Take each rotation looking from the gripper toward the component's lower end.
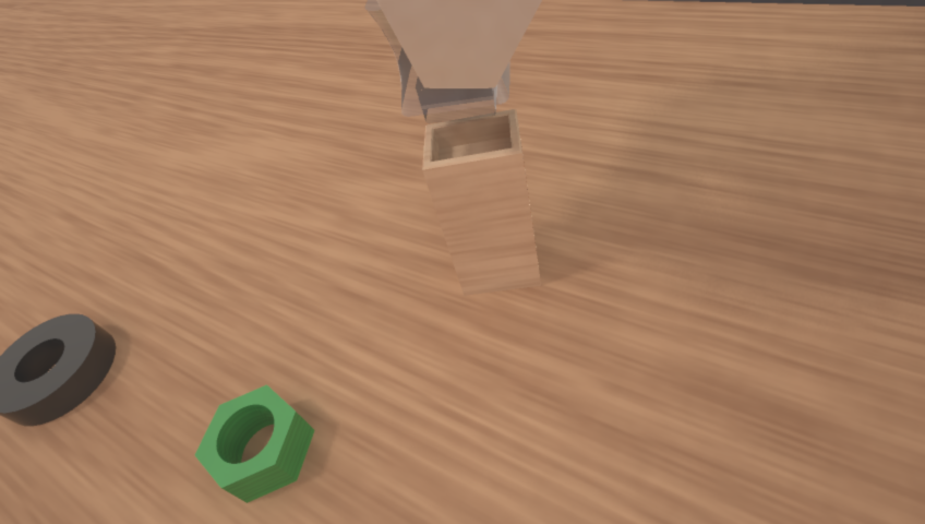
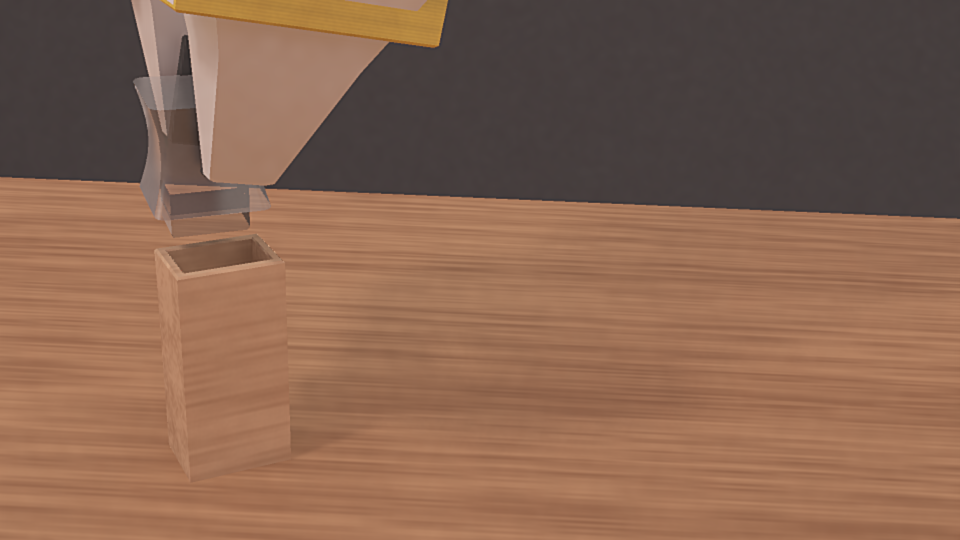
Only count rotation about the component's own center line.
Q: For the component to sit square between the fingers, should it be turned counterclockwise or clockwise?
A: counterclockwise
